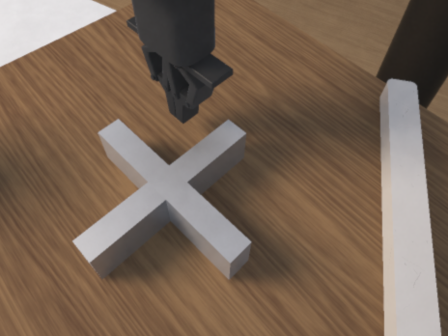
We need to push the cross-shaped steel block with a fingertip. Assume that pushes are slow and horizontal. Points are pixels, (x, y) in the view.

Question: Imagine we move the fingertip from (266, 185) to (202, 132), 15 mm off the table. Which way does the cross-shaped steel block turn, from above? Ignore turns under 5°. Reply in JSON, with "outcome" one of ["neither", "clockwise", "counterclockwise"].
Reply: {"outcome": "counterclockwise"}
